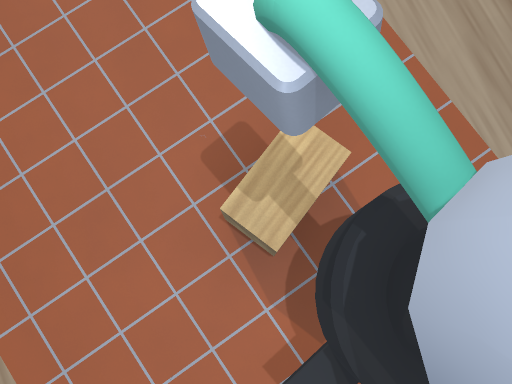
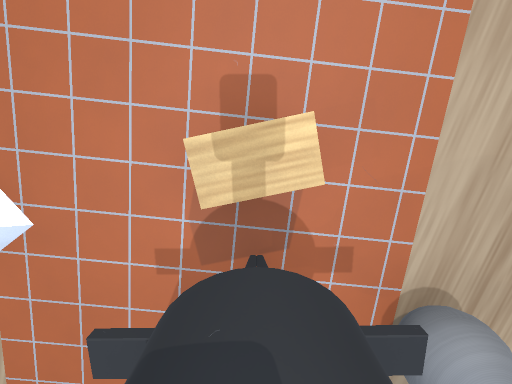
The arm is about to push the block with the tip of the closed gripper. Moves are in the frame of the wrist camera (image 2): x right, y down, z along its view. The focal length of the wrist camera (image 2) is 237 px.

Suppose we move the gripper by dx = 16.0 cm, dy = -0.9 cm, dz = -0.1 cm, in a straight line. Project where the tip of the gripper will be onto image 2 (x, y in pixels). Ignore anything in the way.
[497, 252]

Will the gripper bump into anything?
No
